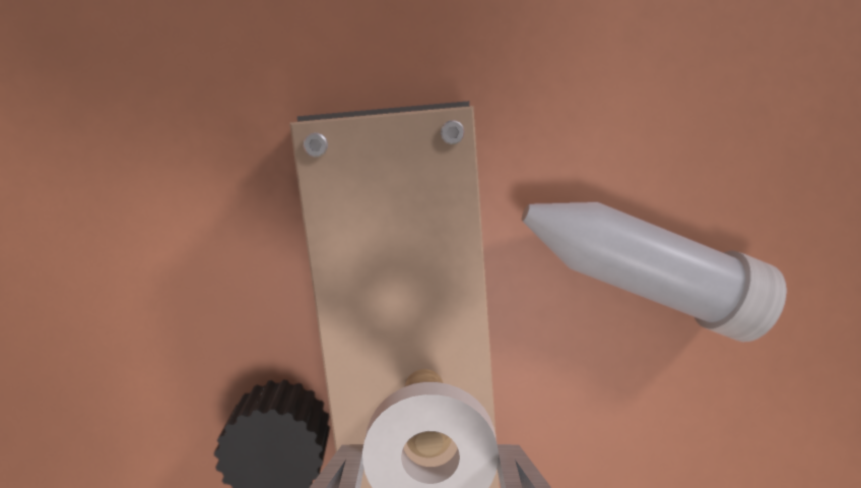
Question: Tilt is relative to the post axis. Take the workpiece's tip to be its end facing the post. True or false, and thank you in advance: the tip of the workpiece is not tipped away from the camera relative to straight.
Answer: False
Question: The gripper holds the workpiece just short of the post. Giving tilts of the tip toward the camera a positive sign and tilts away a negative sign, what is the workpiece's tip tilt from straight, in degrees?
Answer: -2°
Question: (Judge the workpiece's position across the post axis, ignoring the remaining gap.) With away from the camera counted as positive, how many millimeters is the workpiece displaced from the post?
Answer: -8.0 mm
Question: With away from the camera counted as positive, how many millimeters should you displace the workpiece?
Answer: 8.0 mm
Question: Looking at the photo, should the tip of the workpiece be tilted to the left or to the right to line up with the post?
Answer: To the left.
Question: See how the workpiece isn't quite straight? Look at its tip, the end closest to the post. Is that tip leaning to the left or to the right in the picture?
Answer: Right
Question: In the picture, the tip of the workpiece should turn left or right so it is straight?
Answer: left
